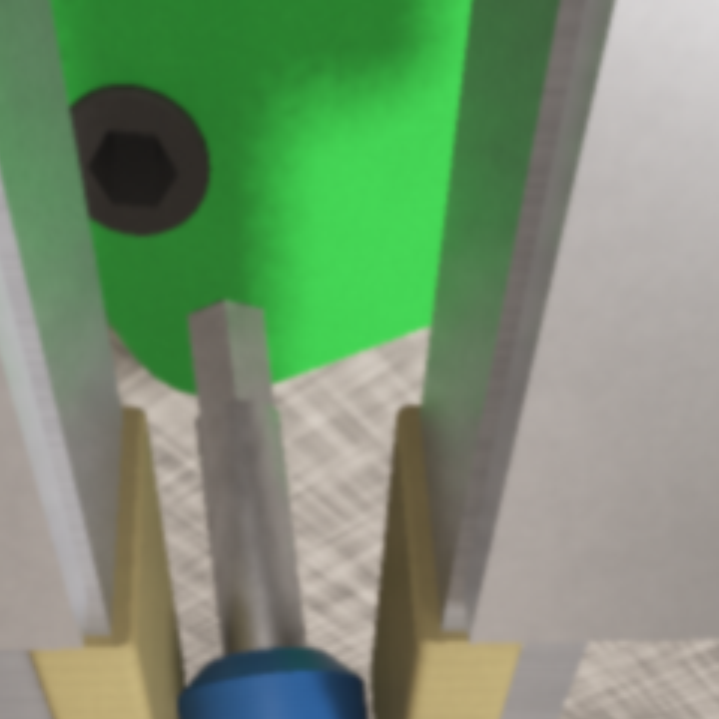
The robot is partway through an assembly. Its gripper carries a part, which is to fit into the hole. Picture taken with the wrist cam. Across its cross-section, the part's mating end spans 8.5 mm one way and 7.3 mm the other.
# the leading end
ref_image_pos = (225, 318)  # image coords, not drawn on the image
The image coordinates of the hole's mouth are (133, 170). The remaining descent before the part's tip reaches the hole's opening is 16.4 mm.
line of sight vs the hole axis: 38°
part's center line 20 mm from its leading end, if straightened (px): (231, 484)
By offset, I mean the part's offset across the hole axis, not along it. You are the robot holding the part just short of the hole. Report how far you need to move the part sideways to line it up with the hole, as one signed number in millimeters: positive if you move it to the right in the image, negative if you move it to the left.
-9 mm
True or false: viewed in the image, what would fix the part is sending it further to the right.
False
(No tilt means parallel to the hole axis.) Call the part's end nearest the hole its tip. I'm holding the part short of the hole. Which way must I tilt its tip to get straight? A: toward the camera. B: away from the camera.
B
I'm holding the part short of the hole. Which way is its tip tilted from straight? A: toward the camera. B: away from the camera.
A
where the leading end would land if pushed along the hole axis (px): (221, 196)
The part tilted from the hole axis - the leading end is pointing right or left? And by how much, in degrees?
6° left
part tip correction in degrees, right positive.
6
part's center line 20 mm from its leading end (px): (249, 520)
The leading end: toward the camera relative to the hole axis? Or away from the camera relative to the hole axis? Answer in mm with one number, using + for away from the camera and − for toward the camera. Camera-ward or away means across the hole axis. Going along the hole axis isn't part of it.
2
